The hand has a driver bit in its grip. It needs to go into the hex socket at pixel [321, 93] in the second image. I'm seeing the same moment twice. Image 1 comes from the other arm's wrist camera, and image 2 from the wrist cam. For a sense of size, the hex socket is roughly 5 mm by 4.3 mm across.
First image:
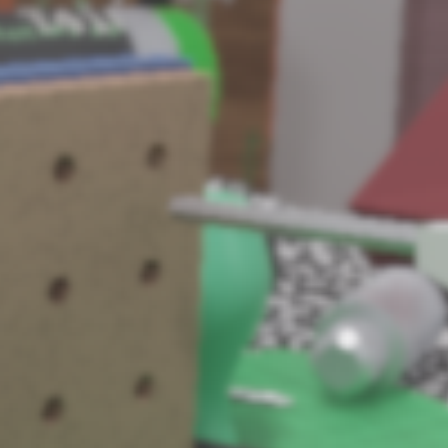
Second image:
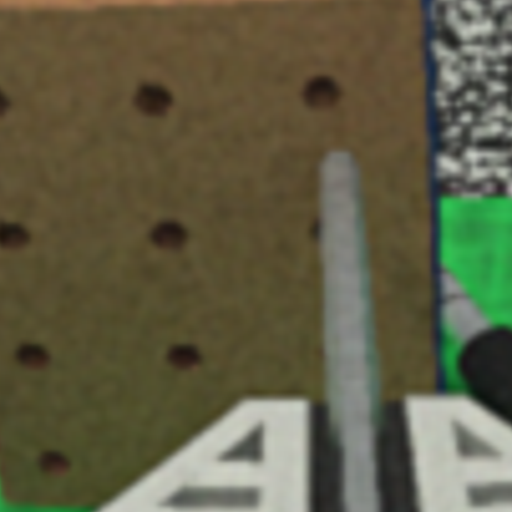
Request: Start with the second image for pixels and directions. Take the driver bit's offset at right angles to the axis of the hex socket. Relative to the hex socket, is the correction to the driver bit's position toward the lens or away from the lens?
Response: Toward the lens
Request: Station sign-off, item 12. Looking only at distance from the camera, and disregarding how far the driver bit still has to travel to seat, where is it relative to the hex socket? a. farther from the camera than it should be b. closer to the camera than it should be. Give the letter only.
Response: a
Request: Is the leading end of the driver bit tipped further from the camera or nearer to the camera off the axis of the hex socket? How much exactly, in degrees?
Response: 5° further
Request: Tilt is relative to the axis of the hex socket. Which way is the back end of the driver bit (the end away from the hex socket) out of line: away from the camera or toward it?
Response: Toward it
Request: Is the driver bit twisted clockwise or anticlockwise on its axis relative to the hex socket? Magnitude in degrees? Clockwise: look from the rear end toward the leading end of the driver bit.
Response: Can't tell exactly from this view: somewhere between 34° clockwise and 2° anticlockwise. A closer look or another angle would help.
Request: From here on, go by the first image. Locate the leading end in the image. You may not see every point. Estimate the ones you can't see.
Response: x=177, y=208
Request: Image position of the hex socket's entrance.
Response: x=156, y=157
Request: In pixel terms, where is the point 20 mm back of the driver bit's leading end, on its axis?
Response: x=274, y=221
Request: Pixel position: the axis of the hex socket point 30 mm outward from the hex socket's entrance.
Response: x=303, y=190
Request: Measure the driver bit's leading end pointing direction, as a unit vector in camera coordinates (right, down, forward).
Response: [-0.76, -0.04, 0.65]
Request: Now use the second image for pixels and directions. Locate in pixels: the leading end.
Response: x=339, y=165
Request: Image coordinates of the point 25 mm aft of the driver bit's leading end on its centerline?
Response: x=345, y=269
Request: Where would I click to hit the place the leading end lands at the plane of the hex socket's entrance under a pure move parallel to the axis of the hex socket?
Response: x=339, y=151
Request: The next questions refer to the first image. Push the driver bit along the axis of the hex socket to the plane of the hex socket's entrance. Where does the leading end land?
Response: x=161, y=204
